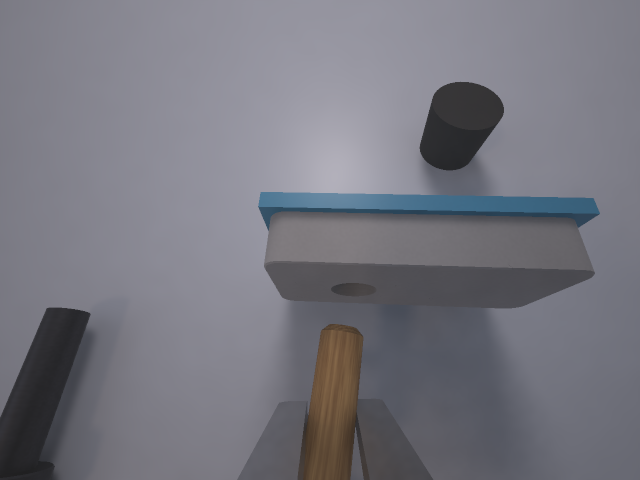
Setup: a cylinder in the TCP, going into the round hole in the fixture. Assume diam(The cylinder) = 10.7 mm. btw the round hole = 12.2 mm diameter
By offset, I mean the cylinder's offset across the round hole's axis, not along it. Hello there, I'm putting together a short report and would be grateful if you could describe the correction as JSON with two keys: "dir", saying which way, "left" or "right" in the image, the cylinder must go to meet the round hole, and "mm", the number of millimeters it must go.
{"dir": "right", "mm": 2.7}

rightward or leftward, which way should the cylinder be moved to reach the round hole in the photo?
rightward

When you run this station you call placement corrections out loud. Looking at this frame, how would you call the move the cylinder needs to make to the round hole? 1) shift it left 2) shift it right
2

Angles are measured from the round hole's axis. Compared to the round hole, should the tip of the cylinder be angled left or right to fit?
Left.

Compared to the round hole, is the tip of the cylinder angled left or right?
Right.

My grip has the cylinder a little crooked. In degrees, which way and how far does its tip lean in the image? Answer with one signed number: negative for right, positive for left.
-6°
